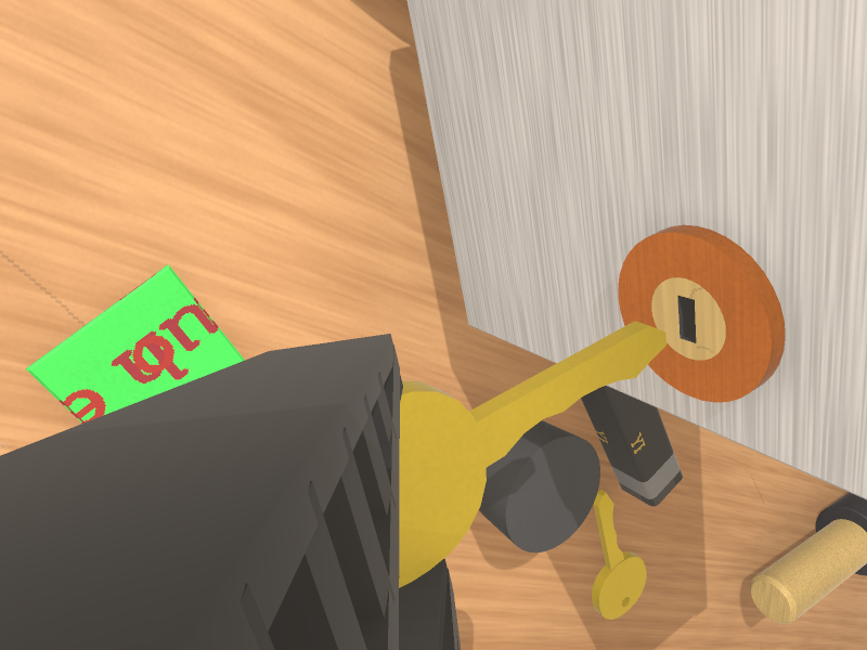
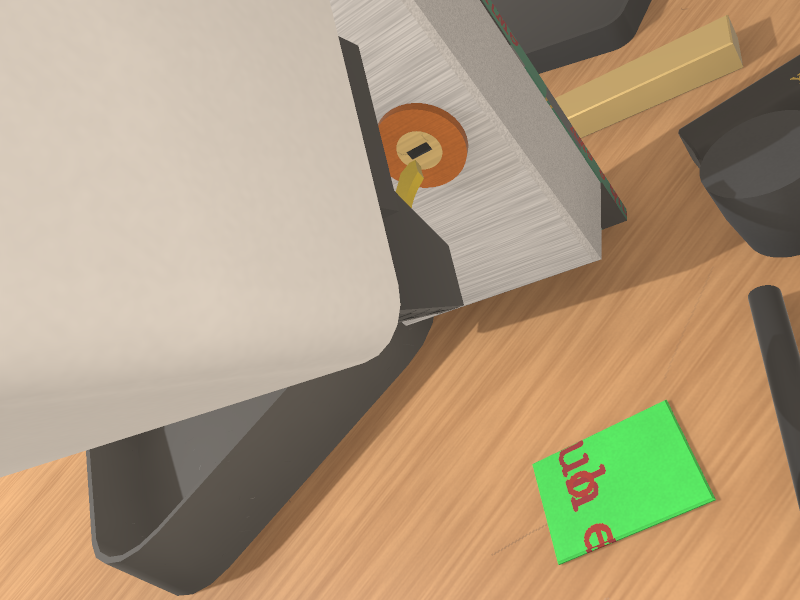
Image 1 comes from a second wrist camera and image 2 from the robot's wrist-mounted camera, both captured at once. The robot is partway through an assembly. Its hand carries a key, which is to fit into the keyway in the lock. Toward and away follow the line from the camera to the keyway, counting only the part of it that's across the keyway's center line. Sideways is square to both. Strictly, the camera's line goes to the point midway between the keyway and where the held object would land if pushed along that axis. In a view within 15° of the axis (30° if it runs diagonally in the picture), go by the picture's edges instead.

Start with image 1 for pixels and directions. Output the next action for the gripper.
It's lined up and straight, so push it straight in.
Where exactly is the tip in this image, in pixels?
(658, 336)
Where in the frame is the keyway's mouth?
(687, 319)
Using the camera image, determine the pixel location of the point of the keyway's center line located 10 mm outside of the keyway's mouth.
(637, 347)
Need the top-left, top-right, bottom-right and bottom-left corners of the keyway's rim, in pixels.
(677, 294), (694, 299), (696, 343), (679, 338)
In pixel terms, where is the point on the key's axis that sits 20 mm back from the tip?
(549, 398)
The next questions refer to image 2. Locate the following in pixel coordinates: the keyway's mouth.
(419, 150)
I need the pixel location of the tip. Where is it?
(415, 164)
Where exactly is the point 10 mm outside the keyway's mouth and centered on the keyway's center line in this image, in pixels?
(413, 174)
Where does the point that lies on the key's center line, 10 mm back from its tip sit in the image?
(408, 189)
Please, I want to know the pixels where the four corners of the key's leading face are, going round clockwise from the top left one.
(409, 162), (415, 159), (421, 166), (415, 169)
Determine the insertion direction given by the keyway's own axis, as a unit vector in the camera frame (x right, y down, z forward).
[0.18, -0.76, 0.63]
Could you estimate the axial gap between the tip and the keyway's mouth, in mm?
6
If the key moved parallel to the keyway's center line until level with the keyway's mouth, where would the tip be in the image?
(419, 150)
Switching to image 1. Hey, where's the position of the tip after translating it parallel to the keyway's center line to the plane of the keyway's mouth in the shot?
(687, 319)
